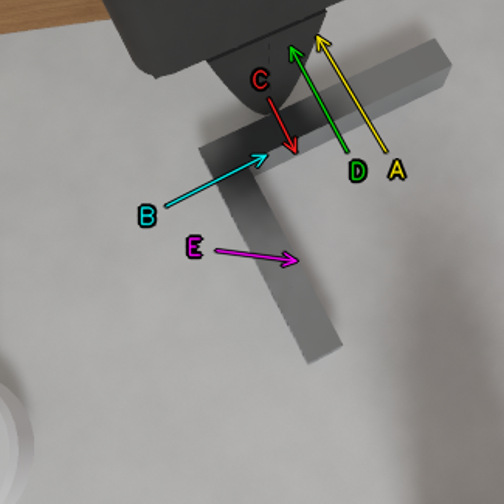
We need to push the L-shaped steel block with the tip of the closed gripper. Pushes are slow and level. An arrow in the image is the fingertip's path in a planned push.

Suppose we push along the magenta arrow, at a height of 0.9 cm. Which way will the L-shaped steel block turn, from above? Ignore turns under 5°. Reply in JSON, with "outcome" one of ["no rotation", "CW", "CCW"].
{"outcome": "CCW"}
